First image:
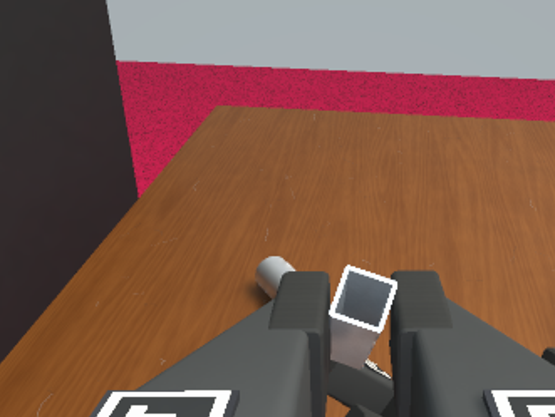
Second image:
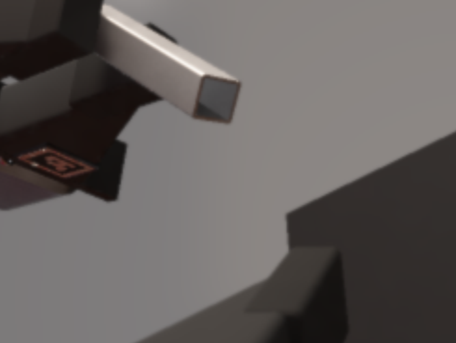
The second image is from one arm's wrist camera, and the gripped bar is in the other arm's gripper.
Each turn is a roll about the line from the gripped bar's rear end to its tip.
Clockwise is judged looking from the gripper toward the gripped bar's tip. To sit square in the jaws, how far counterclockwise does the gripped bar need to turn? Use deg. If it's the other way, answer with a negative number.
19.0

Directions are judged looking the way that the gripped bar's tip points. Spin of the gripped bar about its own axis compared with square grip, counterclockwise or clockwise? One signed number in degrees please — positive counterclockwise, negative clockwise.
-19.0

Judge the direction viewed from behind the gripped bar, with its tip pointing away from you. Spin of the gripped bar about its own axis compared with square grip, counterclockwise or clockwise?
clockwise
